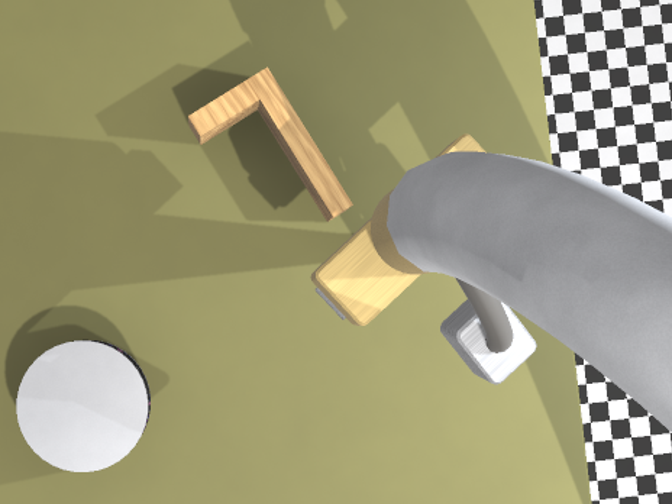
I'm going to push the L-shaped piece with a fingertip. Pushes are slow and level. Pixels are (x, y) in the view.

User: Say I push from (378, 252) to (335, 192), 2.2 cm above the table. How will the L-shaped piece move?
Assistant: It slides along with almost no turn.
